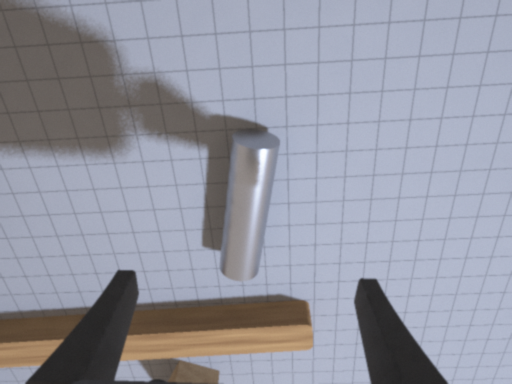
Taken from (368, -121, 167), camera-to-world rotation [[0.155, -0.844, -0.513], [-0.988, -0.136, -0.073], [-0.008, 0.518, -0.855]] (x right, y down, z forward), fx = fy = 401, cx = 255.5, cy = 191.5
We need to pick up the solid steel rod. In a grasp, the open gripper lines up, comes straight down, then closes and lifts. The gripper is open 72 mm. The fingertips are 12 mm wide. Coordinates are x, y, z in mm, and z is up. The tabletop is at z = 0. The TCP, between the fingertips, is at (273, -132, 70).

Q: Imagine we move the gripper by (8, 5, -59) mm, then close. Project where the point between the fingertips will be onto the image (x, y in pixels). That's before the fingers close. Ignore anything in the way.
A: (242, 176)

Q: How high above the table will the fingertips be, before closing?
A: 12 mm

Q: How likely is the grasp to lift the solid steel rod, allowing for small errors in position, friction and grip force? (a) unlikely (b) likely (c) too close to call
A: c
